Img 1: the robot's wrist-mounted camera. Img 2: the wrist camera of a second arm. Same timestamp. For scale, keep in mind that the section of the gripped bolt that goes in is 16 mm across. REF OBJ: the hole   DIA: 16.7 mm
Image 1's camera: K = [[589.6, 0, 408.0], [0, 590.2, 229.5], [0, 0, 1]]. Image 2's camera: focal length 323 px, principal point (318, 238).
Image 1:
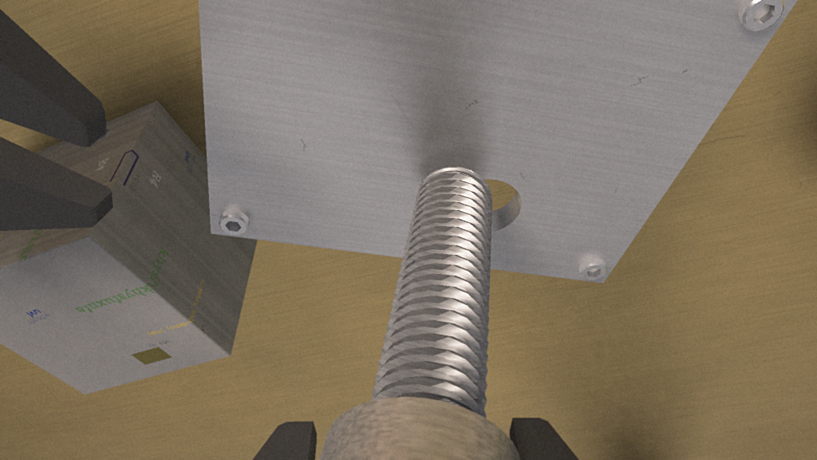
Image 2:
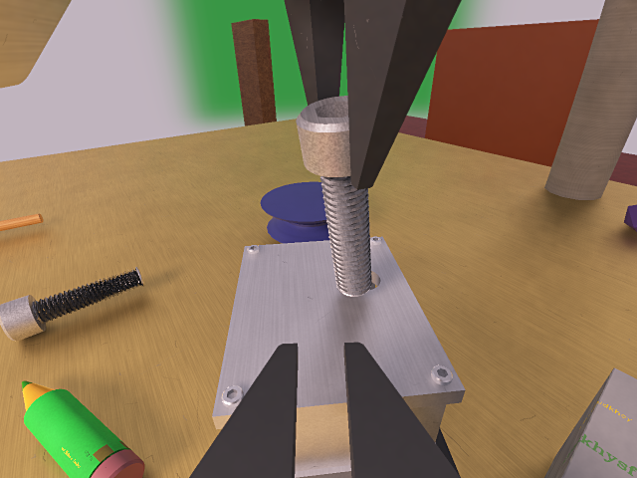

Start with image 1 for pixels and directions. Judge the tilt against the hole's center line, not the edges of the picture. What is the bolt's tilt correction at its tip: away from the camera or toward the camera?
The tip needs 10° toward the camera.

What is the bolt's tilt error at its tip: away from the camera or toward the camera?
The tip is off by 10° away from the camera.

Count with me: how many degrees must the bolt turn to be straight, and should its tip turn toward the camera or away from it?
10 degrees, toward the camera.

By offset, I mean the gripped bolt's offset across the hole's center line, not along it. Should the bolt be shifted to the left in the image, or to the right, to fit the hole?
It should be shifted to the right.

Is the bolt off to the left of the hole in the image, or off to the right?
It's off to the left.

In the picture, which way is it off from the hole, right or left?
left

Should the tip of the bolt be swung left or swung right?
It should be swung left.

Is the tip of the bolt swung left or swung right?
It's swung right.

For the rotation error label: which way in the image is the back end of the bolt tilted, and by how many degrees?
Left, 7°

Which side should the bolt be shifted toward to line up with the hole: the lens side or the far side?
the far side

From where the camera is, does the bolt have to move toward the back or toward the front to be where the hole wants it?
back
